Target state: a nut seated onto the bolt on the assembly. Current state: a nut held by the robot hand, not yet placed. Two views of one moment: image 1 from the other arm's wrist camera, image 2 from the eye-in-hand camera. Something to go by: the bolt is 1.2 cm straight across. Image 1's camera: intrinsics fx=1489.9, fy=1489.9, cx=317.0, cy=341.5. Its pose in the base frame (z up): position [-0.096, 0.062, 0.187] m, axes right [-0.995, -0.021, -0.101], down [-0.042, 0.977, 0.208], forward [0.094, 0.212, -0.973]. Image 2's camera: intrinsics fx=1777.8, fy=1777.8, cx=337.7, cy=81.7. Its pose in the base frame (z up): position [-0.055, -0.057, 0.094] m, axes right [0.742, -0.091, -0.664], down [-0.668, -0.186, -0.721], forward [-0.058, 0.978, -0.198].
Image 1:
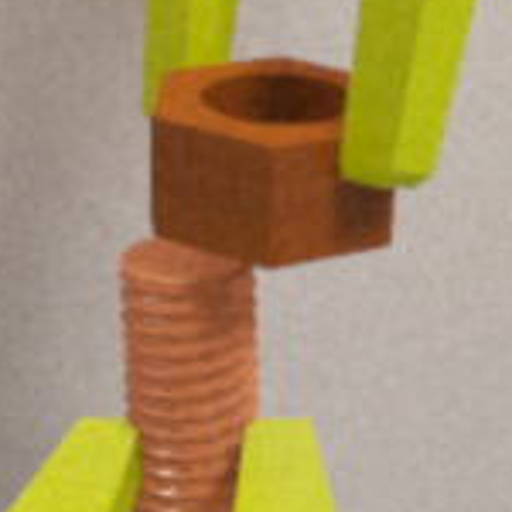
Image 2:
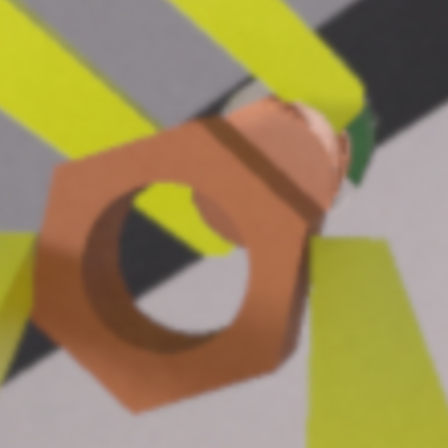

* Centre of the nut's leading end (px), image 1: [273, 215]
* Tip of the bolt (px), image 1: [186, 254]
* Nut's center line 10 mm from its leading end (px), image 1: [277, 100]
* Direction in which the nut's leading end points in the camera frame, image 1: [-0.05, 0.88, 0.47]
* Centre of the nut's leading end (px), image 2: [194, 252]
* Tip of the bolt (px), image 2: [261, 180]
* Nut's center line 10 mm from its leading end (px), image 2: [164, 268]
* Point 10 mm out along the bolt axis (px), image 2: [250, 193]
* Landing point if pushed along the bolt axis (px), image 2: [199, 246]
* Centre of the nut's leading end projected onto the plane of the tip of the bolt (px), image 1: [273, 255]

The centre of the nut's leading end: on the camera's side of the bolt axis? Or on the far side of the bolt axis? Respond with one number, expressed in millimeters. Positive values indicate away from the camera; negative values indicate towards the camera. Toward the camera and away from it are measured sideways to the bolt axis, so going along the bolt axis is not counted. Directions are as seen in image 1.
-0.6

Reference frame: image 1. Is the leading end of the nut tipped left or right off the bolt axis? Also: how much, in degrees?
Left, 3°

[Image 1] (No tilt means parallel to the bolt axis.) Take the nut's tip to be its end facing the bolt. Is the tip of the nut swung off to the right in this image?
No.

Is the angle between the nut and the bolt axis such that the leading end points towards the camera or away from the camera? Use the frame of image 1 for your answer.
Away

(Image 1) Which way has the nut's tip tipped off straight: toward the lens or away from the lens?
Away from the lens, by 5°.
